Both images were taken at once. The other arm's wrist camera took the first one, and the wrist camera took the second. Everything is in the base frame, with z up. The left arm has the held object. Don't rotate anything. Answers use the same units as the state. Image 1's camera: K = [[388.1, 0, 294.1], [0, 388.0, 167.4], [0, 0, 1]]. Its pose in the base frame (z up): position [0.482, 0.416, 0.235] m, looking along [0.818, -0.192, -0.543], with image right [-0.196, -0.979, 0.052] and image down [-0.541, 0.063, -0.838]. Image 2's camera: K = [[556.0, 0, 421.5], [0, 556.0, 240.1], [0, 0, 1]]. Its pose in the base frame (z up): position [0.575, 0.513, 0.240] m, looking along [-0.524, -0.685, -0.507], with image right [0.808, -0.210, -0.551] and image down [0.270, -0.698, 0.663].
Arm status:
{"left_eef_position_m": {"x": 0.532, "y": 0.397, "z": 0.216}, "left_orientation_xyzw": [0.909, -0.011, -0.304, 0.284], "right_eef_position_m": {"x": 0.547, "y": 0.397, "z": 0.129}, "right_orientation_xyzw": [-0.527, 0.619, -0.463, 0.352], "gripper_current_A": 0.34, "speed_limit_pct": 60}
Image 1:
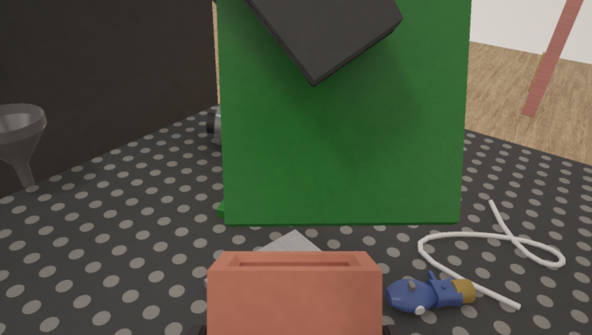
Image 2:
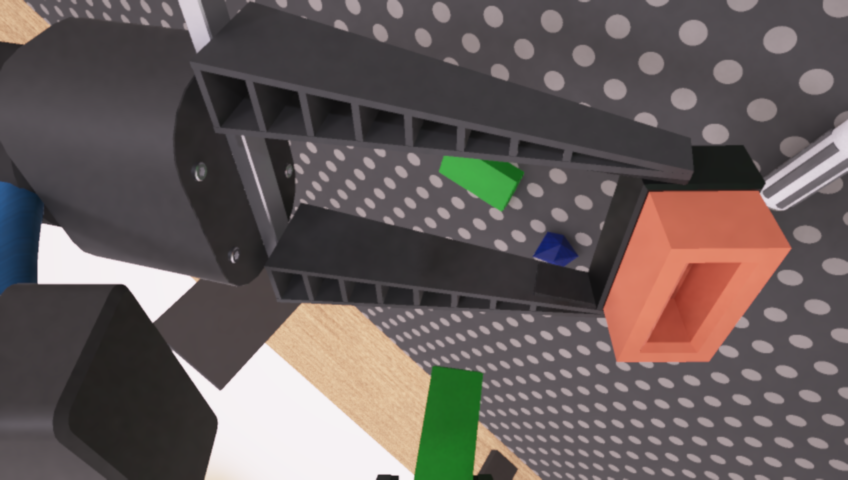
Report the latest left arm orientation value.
[0.909, -0.011, -0.304, 0.284]
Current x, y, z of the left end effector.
{"x": 0.532, "y": 0.397, "z": 0.216}
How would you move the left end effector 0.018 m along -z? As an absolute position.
{"x": 0.532, "y": 0.397, "z": 0.198}
